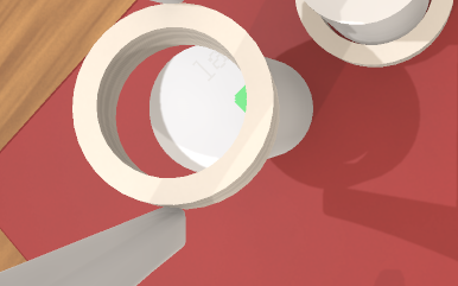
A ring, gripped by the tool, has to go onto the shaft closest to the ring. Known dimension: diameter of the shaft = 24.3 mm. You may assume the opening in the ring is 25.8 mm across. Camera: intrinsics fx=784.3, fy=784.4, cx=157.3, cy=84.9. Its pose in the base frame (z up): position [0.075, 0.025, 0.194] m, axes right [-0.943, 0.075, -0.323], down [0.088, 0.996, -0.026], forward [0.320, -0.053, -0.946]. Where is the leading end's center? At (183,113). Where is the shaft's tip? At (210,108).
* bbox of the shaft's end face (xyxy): [149, 43, 274, 173]
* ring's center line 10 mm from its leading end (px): (172,102)
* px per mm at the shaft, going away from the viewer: 5.2
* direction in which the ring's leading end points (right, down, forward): [0.23, 0.21, 0.95]
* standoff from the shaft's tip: 5 mm
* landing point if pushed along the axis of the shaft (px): (191,113)

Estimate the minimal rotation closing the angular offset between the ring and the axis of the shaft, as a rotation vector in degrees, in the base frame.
[-10, 6, 0]

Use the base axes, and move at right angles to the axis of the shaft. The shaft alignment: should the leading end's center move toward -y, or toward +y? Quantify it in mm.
1 mm -y

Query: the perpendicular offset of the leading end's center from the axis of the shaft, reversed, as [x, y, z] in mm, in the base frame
[-3.8, -0.6, 0.0]

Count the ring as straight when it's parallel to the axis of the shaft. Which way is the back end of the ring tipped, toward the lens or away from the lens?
Toward the lens

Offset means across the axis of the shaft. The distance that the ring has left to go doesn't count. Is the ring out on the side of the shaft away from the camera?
Yes

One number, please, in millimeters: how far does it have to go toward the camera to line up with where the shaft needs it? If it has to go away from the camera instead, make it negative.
+4 mm

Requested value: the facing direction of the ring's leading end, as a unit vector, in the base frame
[0.10, 0.18, -0.98]

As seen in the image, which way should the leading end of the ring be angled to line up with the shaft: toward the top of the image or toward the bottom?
top

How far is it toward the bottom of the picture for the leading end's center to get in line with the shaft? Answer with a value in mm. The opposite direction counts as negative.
-1

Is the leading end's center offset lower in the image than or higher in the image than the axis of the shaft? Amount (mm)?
1 mm lower
